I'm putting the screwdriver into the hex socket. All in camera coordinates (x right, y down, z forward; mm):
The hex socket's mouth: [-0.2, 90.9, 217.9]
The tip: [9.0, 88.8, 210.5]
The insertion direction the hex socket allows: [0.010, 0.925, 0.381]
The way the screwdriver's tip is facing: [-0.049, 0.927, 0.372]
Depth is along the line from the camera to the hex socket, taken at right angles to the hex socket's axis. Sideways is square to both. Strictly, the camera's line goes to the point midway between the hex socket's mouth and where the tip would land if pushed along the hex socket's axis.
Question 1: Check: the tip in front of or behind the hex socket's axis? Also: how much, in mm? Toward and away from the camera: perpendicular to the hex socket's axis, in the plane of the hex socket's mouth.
5.9 mm in front
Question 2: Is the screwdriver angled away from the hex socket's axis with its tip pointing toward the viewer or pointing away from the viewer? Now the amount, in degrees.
1° toward
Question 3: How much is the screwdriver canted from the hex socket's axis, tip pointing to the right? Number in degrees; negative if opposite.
-3
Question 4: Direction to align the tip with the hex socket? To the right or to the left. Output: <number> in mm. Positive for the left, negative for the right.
9.4
